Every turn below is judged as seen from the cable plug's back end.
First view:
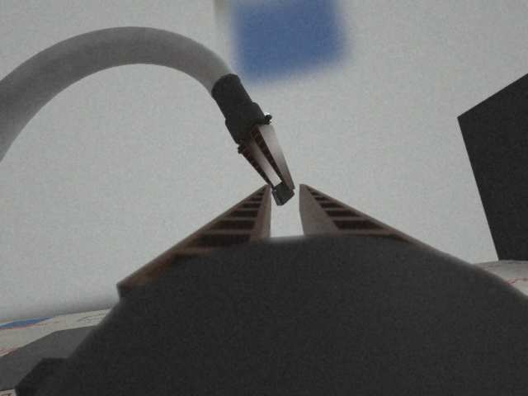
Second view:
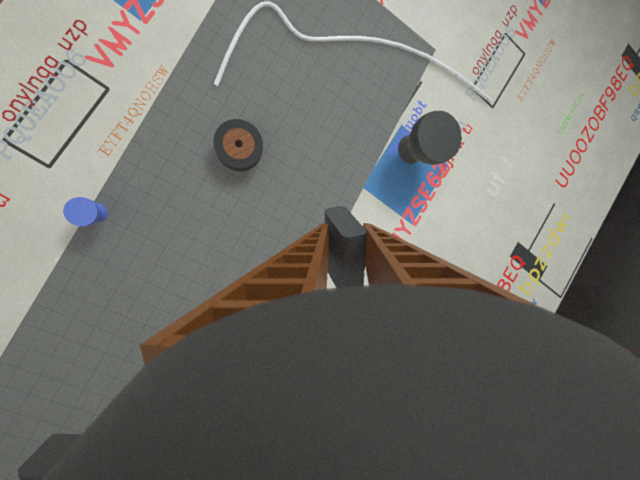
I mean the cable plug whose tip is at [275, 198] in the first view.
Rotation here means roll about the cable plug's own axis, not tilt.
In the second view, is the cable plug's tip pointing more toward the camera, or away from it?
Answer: away
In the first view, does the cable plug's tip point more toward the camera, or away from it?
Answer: toward
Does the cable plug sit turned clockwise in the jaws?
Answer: no
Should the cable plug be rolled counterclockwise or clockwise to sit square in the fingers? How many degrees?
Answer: clockwise, 20 deg
